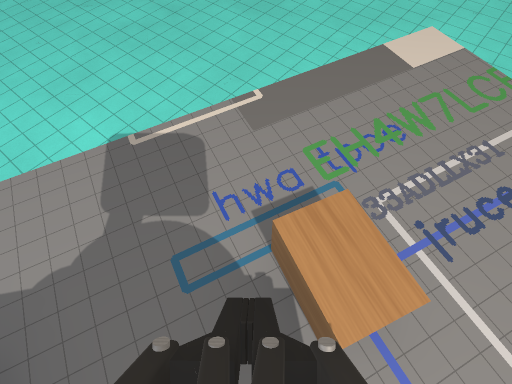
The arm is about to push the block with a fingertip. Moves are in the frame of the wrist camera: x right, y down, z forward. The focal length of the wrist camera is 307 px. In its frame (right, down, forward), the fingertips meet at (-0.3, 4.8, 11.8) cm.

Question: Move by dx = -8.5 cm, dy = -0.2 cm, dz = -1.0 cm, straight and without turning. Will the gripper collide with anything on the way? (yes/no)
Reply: no

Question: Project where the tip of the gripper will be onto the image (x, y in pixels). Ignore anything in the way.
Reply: (4, 322)

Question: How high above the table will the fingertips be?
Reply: 3.3 cm
